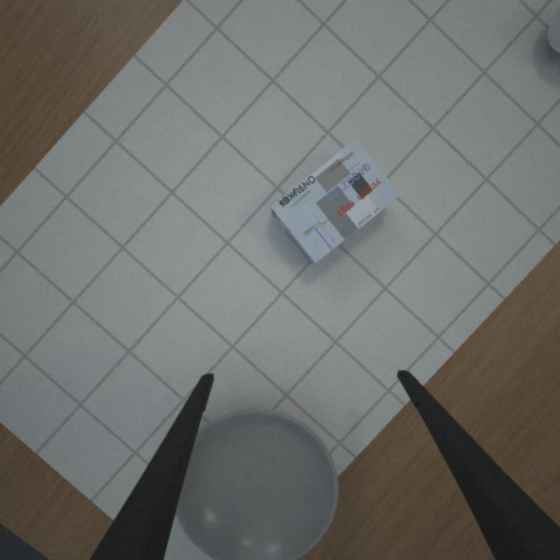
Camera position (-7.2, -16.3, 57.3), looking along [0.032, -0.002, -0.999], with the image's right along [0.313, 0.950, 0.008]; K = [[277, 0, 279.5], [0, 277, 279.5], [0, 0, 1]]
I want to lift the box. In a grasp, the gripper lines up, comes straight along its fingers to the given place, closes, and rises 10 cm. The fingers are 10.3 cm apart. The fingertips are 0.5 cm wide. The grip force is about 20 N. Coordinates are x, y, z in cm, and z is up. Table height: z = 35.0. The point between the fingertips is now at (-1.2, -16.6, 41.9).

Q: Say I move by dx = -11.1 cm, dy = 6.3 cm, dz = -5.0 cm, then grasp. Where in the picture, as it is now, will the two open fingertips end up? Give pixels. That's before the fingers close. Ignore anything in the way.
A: (262, 180) and (403, 178)

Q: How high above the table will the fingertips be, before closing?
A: 1.9 cm

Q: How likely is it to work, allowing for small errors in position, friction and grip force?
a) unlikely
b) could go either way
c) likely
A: a
